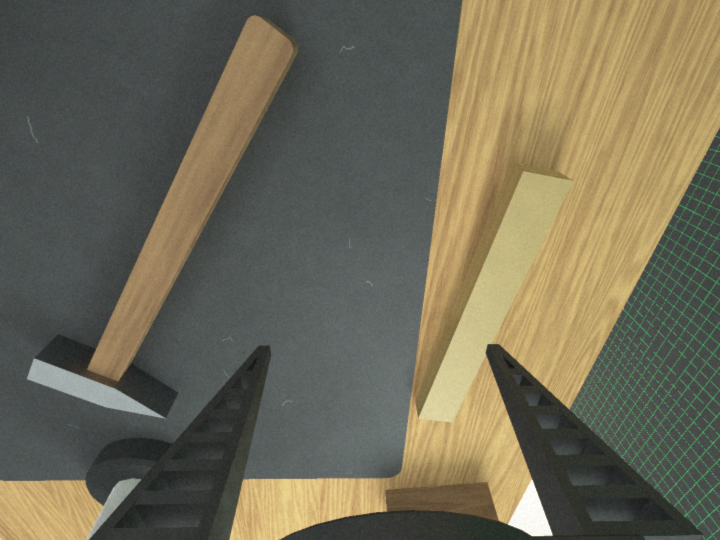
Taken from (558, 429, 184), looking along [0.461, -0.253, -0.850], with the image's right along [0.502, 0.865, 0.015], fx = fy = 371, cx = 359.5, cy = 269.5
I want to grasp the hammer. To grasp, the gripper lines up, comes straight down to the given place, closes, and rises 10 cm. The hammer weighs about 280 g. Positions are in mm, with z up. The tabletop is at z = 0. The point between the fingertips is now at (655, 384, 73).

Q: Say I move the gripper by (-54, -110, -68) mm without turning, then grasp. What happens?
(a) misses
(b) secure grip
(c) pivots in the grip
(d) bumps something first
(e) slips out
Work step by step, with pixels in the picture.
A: Open fingertips: (79, 278) and (235, 278)
Their height above the table: 5 mm
Way in: clear.
The fingers overlap it by 11 mm from their tips.
Width at the pads: 28 mm
Once gripped, the pads press on it about 30° from head-on.
Weight: about 280 g
Center of mass: (107, 359), 74 mm horizontally from the middle of where it's gripped
That's more twist than the pads can resist.
Answer: c

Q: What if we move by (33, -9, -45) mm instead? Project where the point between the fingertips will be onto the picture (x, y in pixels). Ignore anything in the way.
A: (389, 335)

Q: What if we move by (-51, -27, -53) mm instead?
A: (274, 225)

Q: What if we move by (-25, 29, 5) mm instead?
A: (418, 280)

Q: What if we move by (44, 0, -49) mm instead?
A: (411, 338)

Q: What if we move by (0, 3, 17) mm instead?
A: (388, 378)

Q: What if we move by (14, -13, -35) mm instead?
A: (365, 327)

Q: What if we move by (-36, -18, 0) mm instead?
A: (290, 306)

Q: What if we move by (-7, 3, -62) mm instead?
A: (371, 257)
